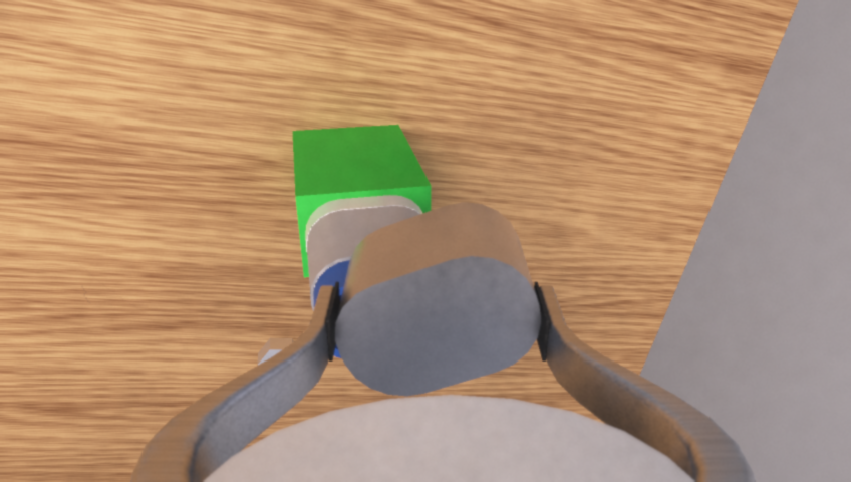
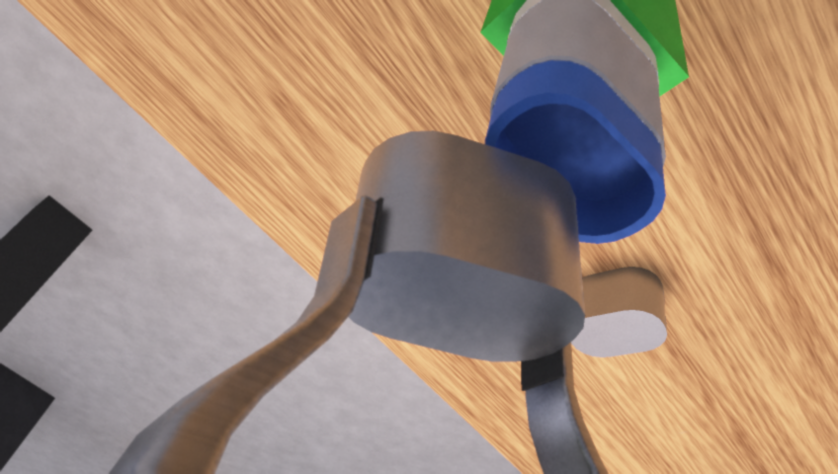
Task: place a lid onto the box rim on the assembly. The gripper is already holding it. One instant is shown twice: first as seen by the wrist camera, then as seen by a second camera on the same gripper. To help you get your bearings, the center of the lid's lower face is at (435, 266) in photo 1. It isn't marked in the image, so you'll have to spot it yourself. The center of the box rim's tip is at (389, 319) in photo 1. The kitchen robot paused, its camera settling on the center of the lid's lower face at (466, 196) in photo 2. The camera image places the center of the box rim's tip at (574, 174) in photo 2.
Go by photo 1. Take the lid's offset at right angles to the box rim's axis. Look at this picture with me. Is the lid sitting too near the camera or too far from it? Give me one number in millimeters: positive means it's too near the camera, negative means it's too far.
+15.0 mm
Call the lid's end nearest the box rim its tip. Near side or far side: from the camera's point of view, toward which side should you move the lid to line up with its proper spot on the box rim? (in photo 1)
Far side
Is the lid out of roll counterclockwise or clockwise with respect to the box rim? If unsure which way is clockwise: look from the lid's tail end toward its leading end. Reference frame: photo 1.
counterclockwise
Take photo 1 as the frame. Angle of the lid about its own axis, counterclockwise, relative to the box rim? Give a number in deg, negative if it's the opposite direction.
21
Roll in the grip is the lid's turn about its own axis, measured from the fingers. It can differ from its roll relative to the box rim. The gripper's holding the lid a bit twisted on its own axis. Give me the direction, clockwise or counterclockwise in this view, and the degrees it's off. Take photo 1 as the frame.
Counterclockwise, 21°
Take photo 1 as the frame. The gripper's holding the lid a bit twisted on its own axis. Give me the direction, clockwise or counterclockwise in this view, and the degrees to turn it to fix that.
Clockwise, 21°
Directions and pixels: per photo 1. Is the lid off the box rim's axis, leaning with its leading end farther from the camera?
yes
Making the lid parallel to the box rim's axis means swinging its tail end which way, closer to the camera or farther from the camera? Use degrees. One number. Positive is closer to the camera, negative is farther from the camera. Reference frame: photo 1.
-5
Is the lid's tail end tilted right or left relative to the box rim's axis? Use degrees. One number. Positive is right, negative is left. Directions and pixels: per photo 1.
-11
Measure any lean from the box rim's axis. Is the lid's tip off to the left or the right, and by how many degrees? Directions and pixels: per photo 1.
The right, 11°
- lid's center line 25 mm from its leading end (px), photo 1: (436, 319)
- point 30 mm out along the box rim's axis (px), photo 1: (407, 390)
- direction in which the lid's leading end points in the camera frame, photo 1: [0.00, -0.45, 0.89]
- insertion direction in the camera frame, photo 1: [-0.20, -0.47, 0.86]
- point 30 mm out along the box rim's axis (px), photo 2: (566, 277)
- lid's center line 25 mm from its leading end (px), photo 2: (461, 293)
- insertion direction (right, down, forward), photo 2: [0.22, -0.67, 0.71]
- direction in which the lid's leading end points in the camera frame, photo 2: [0.09, -0.79, 0.61]
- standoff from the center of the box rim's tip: 4.7 mm
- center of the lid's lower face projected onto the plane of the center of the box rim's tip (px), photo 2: (470, 183)
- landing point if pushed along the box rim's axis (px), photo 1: (431, 258)
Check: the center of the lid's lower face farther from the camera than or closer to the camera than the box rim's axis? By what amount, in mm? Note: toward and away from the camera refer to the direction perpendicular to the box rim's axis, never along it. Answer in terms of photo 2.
farther, 6.6 mm
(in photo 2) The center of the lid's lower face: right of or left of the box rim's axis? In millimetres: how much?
left, 21.5 mm
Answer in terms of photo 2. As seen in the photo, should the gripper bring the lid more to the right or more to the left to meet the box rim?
It should bring it more to the right.
